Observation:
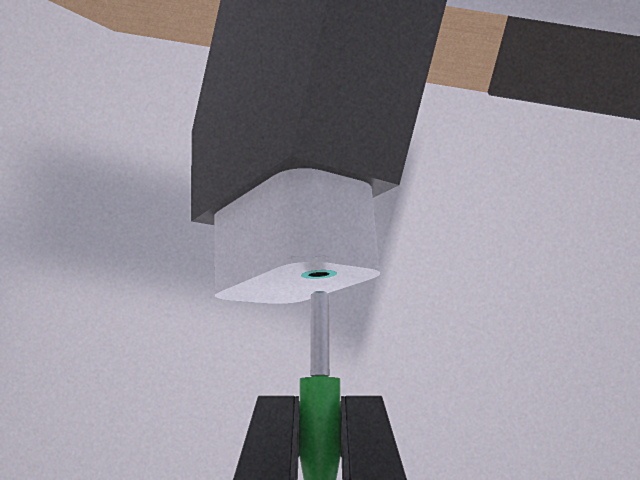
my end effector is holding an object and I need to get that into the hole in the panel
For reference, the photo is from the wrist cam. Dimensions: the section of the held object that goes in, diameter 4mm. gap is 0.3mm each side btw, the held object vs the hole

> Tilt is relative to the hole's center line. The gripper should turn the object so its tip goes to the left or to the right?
So the tip goes to the left.

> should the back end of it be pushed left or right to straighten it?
right

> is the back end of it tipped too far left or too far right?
left

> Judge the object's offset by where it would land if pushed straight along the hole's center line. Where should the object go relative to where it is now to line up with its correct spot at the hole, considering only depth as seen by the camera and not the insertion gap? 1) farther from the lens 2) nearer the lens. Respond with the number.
2

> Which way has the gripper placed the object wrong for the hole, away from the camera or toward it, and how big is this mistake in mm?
Away from the camera, 3 mm.

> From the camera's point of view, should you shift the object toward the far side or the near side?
The near side
